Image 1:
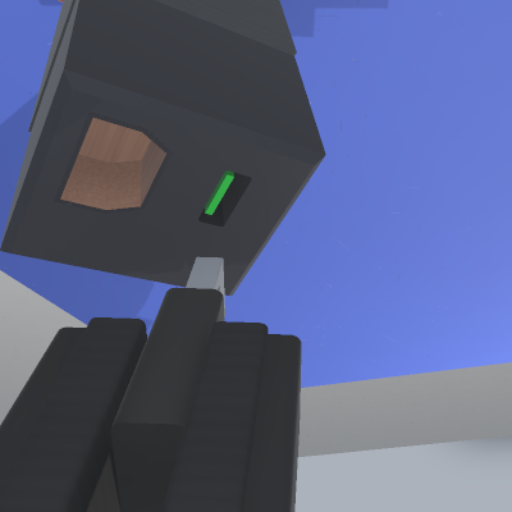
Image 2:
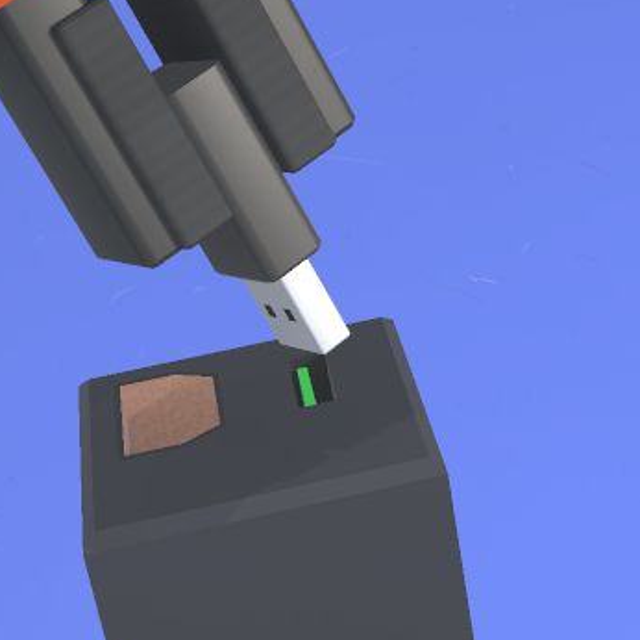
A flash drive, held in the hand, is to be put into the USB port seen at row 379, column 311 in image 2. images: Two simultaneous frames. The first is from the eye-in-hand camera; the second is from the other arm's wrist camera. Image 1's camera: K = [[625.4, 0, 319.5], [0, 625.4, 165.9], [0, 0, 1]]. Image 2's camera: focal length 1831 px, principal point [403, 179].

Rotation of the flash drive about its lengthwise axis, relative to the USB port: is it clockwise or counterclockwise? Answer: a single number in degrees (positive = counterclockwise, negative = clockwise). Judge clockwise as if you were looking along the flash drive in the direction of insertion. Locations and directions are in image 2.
26
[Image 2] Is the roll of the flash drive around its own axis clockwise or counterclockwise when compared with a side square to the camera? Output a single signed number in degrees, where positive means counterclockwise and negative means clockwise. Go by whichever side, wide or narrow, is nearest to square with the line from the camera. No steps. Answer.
20
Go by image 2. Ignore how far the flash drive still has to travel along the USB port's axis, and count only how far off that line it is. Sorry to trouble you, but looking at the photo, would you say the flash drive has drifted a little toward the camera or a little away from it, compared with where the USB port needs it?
toward
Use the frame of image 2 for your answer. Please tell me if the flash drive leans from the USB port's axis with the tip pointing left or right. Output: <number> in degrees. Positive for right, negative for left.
18
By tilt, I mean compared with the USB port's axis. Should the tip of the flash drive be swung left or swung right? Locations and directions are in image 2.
It should be swung left.
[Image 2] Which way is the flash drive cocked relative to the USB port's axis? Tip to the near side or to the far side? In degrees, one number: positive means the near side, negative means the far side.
8
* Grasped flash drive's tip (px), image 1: [211, 286]
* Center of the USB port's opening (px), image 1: [224, 199]
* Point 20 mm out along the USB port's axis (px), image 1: [234, 288]
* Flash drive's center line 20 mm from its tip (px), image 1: [186, 369]
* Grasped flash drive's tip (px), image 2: [315, 340]
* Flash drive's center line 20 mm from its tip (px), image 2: [237, 205]
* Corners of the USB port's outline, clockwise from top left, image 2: [287, 360], [324, 352], [337, 399], [299, 407]
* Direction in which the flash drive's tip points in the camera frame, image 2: [0.46, 0.84, 0.30]
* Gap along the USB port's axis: 11.3 mm
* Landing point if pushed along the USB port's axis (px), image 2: [329, 416]
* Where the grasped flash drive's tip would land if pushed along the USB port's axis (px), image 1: [207, 238]
